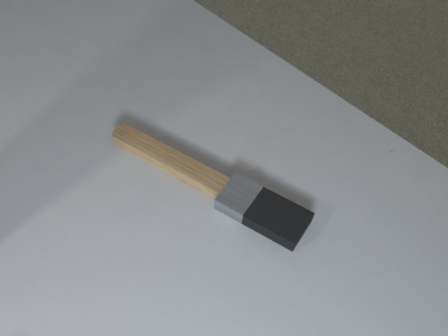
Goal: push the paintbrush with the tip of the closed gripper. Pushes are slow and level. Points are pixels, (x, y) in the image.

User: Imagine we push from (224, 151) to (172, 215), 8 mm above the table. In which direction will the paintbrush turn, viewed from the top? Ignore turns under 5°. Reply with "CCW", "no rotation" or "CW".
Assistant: CCW
